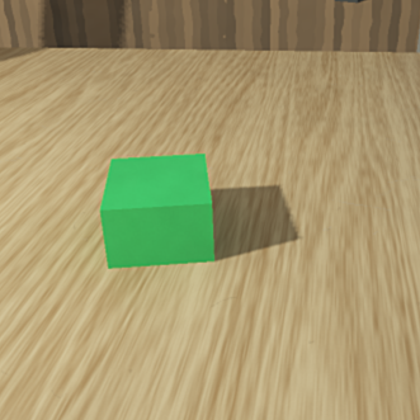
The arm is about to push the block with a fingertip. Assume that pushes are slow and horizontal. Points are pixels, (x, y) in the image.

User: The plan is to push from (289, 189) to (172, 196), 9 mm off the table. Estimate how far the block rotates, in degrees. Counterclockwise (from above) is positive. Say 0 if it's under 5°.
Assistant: 36
